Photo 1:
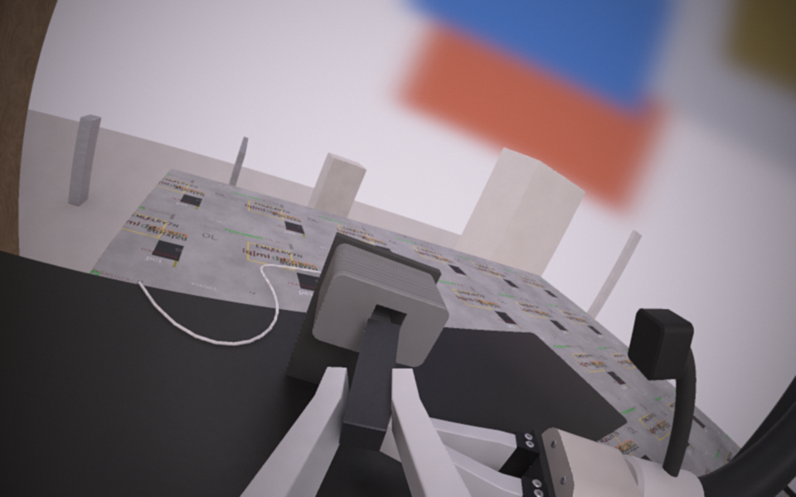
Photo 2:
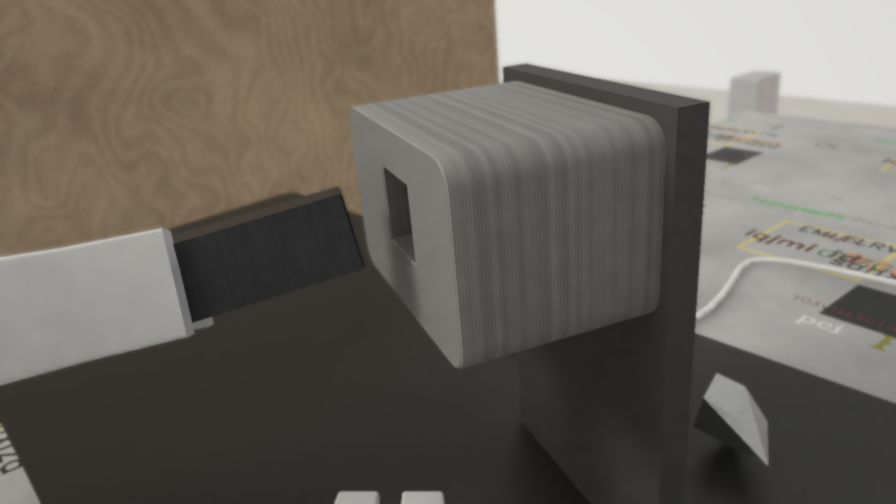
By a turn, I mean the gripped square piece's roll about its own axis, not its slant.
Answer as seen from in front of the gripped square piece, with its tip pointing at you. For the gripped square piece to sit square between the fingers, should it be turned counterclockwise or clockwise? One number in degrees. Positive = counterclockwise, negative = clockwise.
-12
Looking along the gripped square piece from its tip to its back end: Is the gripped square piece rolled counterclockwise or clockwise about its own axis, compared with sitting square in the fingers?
counterclockwise
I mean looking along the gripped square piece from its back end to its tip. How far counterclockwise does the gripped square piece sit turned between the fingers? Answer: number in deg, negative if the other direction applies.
-12
